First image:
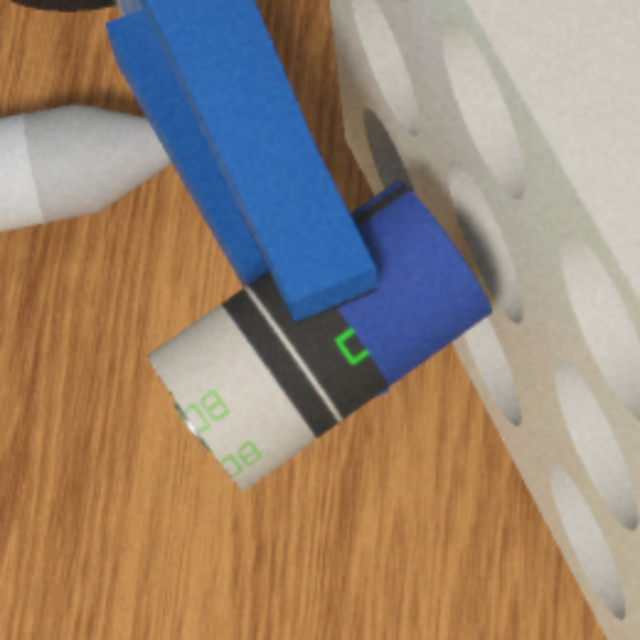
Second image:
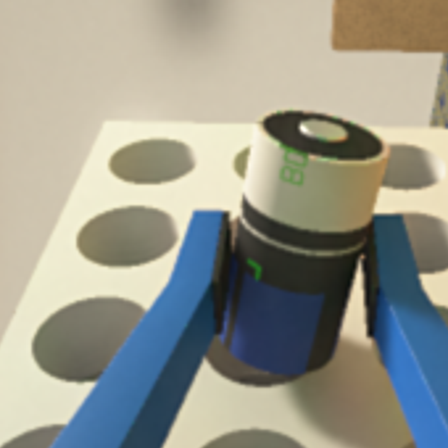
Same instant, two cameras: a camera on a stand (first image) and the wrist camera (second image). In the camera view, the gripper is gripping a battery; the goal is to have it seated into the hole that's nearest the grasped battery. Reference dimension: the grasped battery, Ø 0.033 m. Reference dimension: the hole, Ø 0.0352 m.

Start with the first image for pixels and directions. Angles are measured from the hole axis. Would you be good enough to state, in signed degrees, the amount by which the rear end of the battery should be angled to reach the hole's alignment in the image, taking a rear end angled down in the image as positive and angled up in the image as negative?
-13°
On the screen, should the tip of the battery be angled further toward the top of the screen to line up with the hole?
No
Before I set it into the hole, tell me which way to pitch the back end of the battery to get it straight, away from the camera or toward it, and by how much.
Toward the camera by 5°
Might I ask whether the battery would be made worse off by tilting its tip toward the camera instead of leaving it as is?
Yes
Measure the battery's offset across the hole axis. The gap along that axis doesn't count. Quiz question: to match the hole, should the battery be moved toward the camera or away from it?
Toward it
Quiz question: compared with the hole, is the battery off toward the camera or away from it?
Away from it
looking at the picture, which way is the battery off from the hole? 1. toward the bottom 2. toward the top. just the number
2
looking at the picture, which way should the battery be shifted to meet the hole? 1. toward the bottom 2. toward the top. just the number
1
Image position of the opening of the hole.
(484, 242)
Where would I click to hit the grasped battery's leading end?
(445, 246)
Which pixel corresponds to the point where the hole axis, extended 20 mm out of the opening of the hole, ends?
(393, 280)
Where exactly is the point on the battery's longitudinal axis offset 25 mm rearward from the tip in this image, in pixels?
(344, 318)
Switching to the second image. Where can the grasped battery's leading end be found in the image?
(277, 337)
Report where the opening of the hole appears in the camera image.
(263, 340)
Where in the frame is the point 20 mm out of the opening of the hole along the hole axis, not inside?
(262, 288)
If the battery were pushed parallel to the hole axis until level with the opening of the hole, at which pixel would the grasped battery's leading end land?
(277, 353)
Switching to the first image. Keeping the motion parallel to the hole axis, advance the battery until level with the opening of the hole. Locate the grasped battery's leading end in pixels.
(474, 234)
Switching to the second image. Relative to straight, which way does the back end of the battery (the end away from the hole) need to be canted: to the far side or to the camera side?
Camera side
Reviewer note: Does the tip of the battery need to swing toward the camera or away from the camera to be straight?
The tip needs to swing 8° away from the camera.
